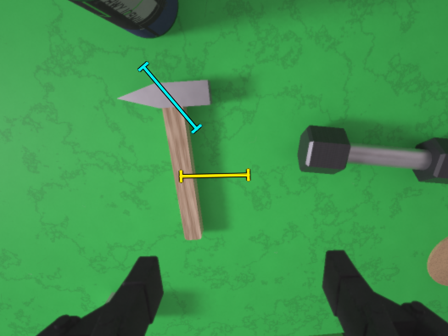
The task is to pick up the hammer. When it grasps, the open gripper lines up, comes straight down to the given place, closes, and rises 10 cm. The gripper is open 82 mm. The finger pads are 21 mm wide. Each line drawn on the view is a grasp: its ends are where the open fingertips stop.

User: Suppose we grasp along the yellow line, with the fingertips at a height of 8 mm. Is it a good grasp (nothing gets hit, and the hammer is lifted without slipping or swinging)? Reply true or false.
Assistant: false
